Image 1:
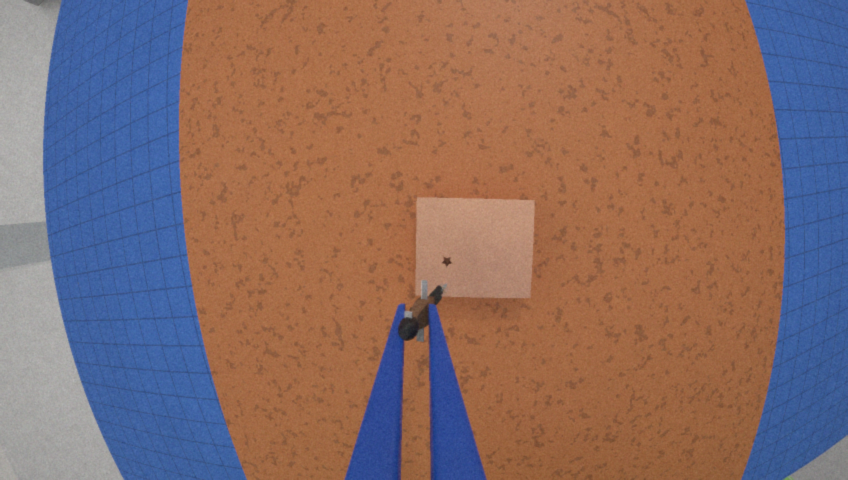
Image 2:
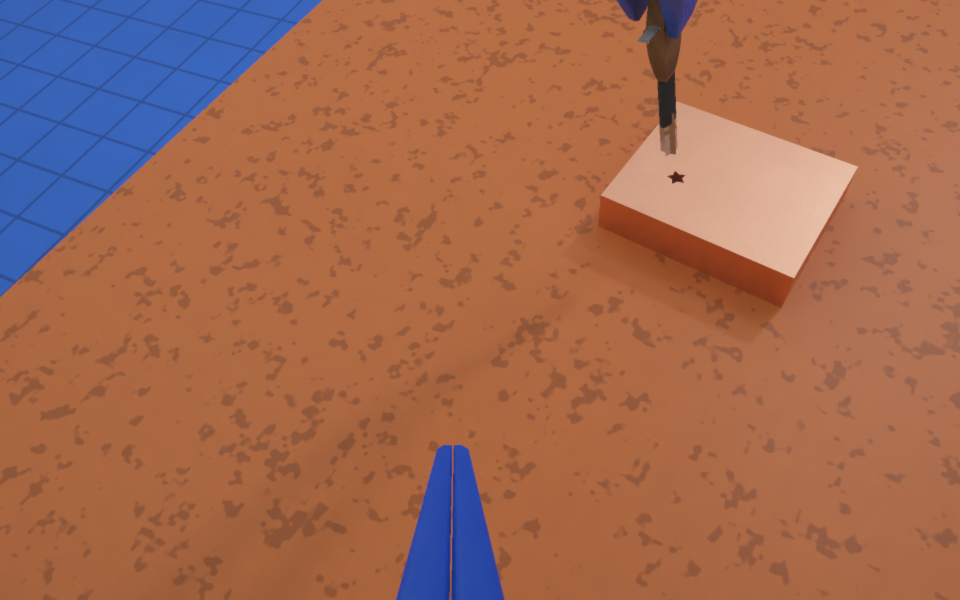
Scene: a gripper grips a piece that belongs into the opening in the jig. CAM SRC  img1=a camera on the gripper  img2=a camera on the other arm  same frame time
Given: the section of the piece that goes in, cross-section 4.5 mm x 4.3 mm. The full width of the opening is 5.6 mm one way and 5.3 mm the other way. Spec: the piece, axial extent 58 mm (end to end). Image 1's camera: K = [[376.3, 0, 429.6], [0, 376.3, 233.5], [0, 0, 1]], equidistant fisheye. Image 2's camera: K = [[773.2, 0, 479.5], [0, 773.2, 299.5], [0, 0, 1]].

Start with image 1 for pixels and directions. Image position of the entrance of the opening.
(446, 261)

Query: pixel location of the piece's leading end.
(444, 286)

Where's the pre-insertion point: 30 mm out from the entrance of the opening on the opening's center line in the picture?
(444, 272)

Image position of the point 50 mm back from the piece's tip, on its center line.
(411, 324)

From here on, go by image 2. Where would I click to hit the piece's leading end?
(669, 151)

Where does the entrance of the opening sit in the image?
(676, 177)

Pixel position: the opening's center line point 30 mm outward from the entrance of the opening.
(693, 95)

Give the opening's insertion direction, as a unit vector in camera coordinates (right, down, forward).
[0.06, 0.60, 0.80]

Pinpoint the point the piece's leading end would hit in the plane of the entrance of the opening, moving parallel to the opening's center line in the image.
(661, 196)

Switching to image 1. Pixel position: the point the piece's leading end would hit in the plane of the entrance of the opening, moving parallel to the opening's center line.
(445, 279)

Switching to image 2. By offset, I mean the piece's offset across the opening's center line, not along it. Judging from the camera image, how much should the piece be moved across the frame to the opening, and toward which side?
3 mm toward the right

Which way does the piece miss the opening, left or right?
left

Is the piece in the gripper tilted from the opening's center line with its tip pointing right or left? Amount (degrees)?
Right, 9.9 deg

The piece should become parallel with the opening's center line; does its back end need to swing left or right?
Right

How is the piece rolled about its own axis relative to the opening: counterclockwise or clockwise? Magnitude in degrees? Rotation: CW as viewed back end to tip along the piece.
0.0 deg

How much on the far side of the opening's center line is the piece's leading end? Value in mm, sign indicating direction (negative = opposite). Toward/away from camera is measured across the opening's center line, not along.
-8

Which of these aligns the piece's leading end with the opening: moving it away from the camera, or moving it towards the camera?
Away
